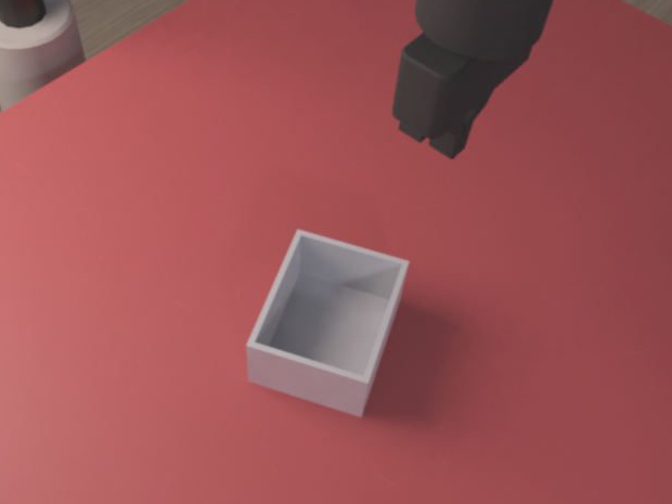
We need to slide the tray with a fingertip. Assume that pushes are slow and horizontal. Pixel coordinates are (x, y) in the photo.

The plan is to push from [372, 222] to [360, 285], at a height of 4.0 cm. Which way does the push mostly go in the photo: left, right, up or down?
down

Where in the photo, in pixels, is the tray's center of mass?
[328, 325]

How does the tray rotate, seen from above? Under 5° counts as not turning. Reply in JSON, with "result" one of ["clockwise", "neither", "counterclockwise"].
{"result": "clockwise"}
